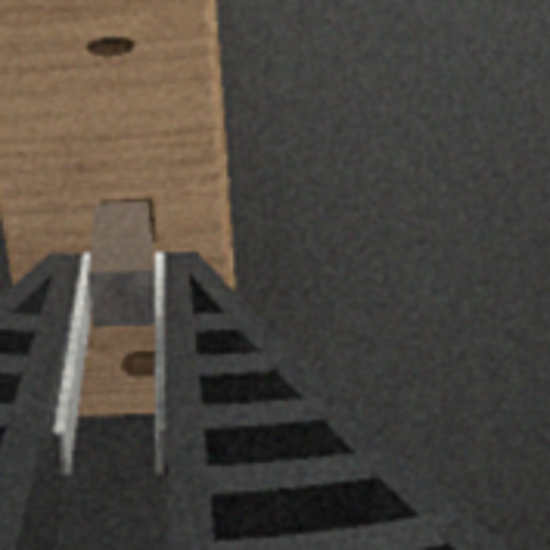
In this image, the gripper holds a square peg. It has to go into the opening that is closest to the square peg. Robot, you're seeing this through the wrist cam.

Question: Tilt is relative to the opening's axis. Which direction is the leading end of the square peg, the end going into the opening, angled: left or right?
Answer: left
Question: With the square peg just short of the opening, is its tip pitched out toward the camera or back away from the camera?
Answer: Back away from the camera
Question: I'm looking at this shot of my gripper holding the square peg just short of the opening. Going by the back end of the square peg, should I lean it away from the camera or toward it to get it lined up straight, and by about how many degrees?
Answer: Away from the camera, 6°
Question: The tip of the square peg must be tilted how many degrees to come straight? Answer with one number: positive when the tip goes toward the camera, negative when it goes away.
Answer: +6°
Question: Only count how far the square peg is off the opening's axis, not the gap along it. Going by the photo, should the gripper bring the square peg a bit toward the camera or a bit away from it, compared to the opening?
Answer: A bit away from the camera, 9.0 mm.
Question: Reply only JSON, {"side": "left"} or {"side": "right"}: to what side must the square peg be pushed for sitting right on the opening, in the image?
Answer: {"side": "right"}
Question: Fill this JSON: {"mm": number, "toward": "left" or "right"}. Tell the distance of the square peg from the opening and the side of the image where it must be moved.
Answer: {"mm": 1.1, "toward": "right"}
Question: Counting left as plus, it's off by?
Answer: 1.1 mm
